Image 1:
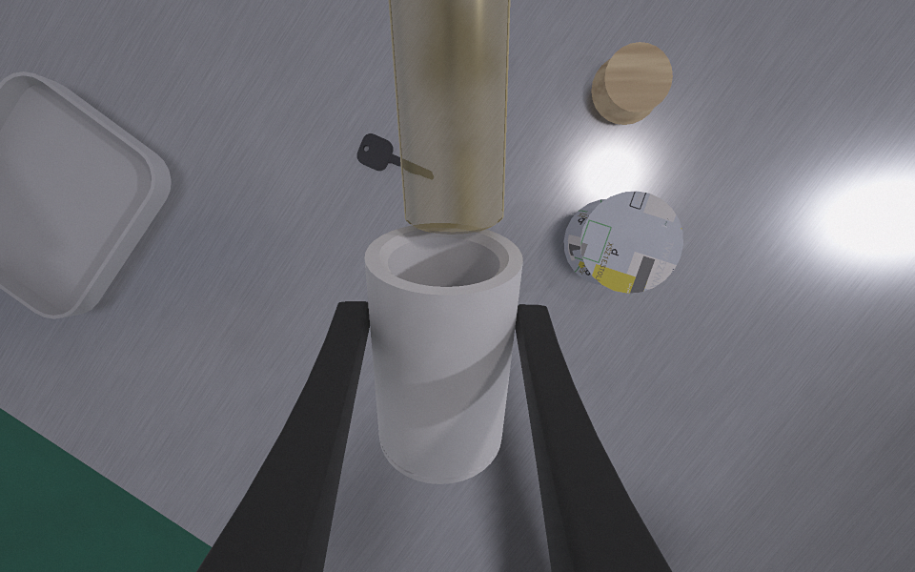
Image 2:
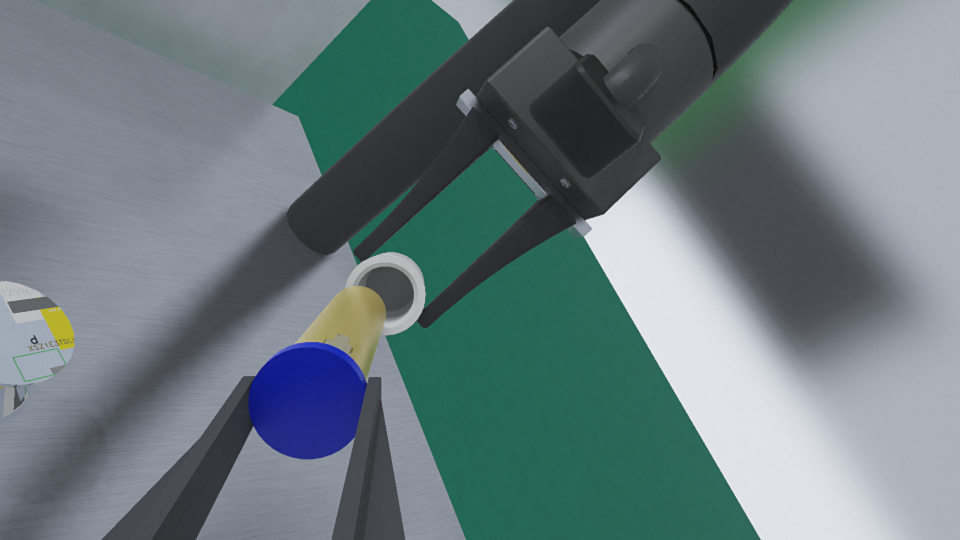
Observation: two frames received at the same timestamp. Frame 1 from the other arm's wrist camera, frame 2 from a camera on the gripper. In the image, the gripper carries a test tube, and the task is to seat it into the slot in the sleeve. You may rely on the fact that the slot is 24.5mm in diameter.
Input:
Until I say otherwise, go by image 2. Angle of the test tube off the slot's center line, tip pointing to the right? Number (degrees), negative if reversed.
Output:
1
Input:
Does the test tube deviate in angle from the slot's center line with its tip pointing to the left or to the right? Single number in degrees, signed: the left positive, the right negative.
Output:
-1
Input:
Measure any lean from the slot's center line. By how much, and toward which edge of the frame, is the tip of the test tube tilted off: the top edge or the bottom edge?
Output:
4° toward the top edge
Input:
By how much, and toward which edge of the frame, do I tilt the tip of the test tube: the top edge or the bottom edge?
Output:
4° toward the bottom edge
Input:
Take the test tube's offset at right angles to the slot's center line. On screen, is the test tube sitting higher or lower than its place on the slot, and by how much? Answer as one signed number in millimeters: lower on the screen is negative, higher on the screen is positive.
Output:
-7.2 mm
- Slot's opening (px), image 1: [444, 253]
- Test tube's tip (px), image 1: [454, 218]
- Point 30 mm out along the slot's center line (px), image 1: [447, 106]
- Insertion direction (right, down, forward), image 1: [-0.03, 0.86, 0.51]
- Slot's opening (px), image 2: [385, 295]
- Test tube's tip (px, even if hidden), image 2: [357, 313]
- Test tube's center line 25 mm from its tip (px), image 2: [350, 325]
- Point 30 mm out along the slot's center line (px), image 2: [380, 302]
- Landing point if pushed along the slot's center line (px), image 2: [358, 312]
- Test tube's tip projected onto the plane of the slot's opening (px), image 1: [454, 229]
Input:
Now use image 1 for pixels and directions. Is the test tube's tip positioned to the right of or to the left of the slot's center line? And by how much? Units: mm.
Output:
2.1 mm right
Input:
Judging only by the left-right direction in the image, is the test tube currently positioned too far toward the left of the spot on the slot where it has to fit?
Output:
No
